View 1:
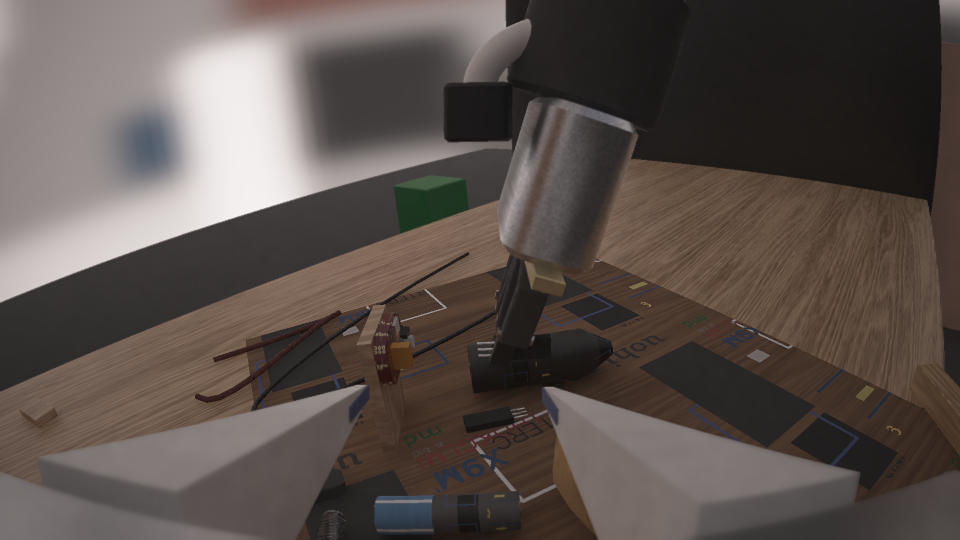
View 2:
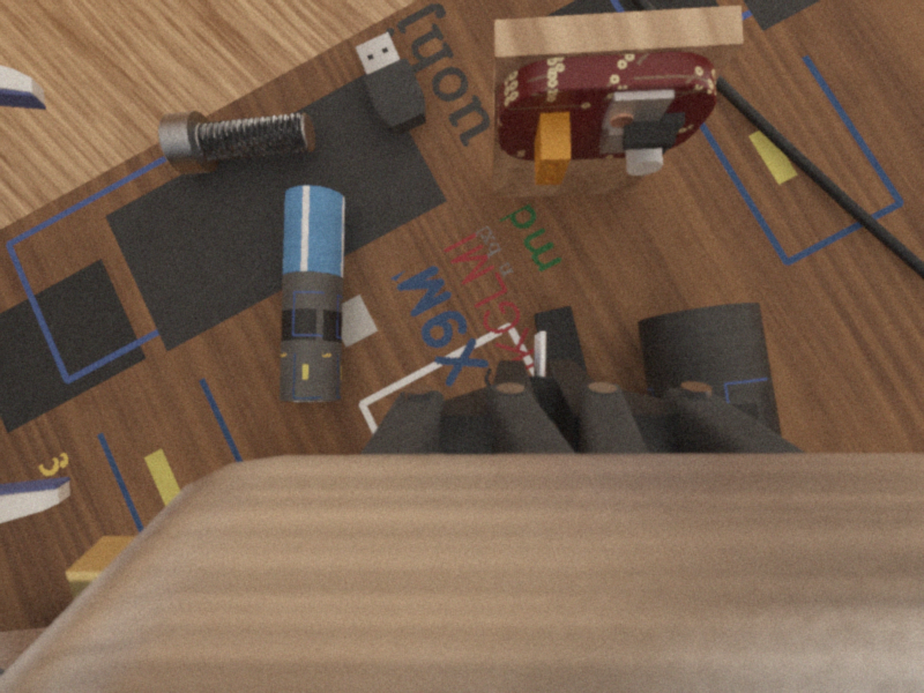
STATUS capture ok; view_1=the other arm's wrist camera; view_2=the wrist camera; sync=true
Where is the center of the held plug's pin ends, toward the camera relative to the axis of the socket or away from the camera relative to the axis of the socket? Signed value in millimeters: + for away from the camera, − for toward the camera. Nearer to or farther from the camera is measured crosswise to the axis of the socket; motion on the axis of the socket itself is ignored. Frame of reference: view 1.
-4
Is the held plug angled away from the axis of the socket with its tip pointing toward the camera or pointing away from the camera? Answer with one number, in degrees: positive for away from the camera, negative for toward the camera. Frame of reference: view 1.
2
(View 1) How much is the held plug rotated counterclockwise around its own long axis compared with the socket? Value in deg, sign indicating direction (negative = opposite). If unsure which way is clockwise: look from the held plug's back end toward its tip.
-2
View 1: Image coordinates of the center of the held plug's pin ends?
[477, 349]
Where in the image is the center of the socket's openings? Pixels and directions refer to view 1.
[411, 355]
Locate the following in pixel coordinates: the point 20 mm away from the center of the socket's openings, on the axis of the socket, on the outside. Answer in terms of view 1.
[449, 352]
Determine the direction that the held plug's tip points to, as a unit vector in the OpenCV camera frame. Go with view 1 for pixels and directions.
[-1.00, 0.06, 0.07]
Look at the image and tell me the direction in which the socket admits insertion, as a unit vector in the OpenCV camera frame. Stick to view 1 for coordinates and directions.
[-1.00, 0.09, 0.04]
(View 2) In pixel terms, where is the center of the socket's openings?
[551, 172]
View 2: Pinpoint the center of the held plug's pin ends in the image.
[540, 333]
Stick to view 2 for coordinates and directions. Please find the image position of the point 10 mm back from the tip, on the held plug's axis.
[539, 382]
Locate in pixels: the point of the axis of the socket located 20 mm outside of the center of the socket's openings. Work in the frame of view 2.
[554, 264]
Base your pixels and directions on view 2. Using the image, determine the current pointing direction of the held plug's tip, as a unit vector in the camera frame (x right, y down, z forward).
[0.04, -1.00, 0.06]
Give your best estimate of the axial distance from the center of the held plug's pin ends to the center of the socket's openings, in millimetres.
35 mm
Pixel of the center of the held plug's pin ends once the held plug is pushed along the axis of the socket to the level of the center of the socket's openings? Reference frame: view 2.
[536, 169]
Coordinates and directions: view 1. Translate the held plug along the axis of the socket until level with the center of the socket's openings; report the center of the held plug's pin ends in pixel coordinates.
[409, 355]
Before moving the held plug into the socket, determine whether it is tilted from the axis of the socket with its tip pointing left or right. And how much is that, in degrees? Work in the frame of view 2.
Right, 3°
